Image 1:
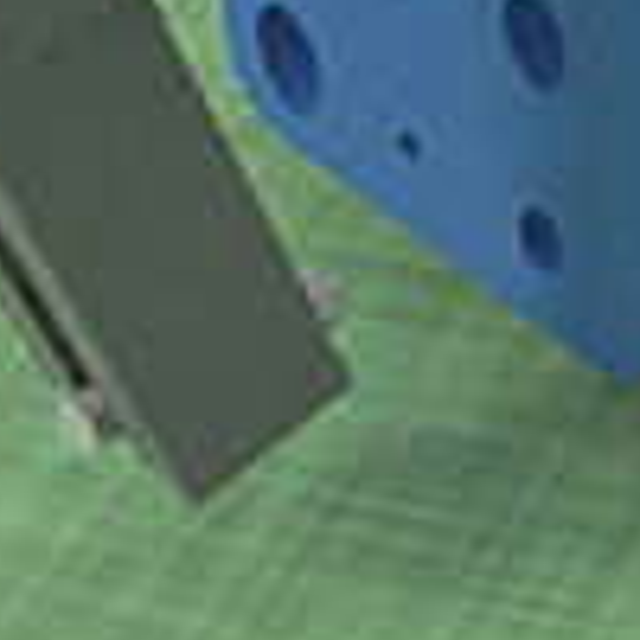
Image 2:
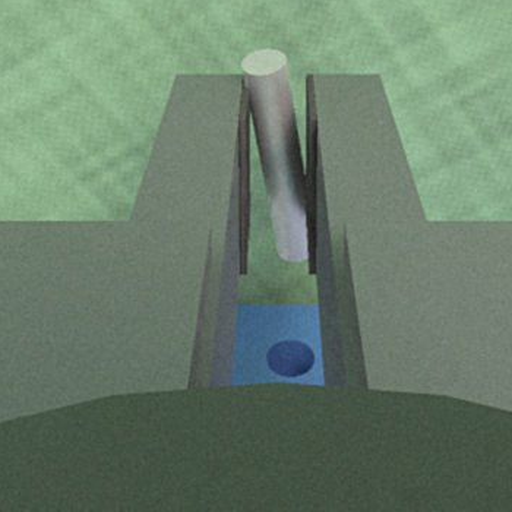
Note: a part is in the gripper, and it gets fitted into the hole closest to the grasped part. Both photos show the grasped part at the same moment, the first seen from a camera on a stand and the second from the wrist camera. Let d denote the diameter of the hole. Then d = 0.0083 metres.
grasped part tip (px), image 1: (328, 298)
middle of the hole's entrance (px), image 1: (540, 241)
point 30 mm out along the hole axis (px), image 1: (320, 327)
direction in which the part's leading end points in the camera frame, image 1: [0.63, -0.48, 0.60]
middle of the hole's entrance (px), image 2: (290, 358)
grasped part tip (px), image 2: (297, 247)
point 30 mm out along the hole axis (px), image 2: (291, 226)
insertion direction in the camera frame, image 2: [0.00, 0.82, 0.57]
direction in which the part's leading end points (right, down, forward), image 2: [0.14, 0.81, 0.56]
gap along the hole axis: 28.2 mm
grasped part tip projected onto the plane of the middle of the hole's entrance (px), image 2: (295, 370)
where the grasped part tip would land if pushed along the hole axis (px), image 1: (535, 218)
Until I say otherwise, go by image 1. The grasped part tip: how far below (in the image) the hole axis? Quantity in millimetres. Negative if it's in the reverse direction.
-2.6
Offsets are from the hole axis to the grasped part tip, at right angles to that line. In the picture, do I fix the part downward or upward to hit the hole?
Fix it downward in the picture.
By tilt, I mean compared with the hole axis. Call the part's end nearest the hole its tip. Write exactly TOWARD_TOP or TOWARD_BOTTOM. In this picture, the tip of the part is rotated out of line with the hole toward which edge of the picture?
TOWARD_TOP
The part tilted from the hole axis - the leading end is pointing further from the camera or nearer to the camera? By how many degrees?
6° further
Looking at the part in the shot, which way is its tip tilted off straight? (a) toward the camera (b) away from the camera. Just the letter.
b
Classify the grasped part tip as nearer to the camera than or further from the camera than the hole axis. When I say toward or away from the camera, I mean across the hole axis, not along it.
nearer
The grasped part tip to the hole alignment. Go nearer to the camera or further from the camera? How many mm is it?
1.0 mm further
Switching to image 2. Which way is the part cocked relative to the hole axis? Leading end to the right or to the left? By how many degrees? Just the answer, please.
8° right
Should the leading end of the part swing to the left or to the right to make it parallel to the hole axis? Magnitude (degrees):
8° left
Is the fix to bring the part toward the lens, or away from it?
Away from the lens, 2.7 mm.
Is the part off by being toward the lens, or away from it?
Toward the lens, 2.7 mm.
